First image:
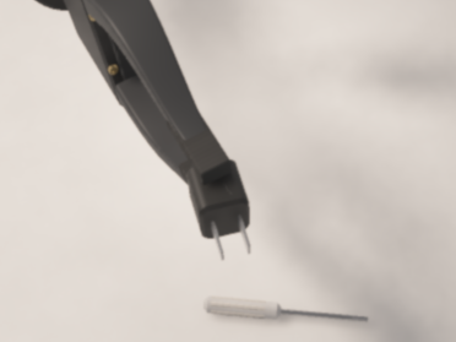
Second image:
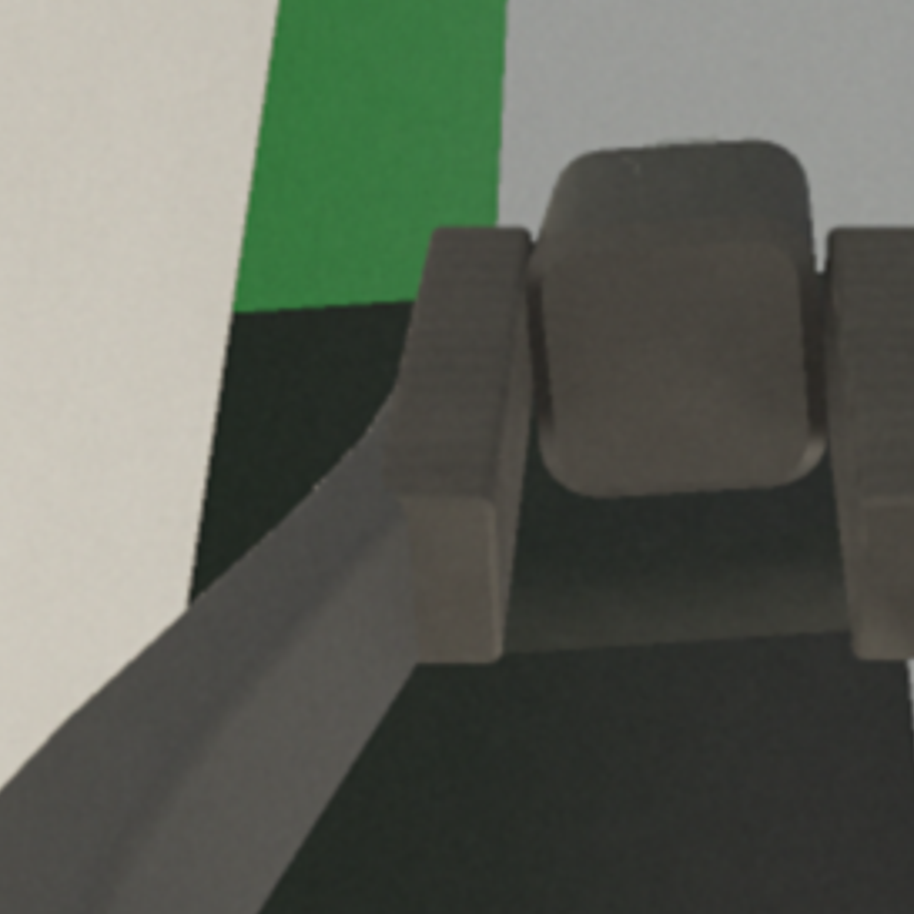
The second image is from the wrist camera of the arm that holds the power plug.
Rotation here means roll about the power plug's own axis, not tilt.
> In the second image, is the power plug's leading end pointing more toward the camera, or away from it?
Away

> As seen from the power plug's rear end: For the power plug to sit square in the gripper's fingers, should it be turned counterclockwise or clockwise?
Clockwise

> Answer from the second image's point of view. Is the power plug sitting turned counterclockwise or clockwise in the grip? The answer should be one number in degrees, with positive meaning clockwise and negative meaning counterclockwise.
-5

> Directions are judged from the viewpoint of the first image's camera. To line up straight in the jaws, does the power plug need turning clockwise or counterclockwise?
Counterclockwise
